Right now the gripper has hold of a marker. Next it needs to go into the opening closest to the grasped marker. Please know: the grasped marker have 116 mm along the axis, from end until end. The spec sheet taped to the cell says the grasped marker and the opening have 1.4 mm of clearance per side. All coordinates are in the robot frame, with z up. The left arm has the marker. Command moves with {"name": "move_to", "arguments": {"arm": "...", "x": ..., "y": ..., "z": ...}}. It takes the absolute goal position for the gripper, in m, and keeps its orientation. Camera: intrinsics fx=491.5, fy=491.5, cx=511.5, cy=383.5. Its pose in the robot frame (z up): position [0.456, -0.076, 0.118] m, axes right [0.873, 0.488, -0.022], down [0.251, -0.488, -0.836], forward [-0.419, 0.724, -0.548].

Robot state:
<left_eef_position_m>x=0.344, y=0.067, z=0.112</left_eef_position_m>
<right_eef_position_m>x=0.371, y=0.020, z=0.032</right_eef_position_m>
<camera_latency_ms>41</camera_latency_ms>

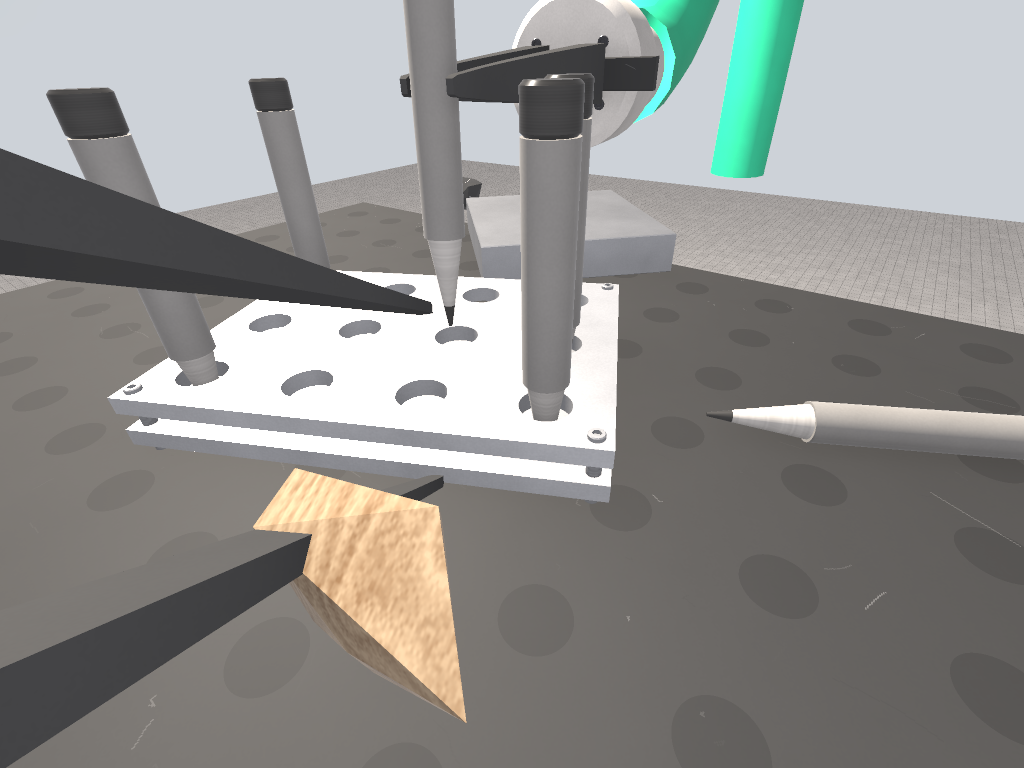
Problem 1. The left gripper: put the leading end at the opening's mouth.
{"name": "move_to", "arguments": {"arm": "left", "x": 0.344, "y": 0.070, "z": 0.106}}
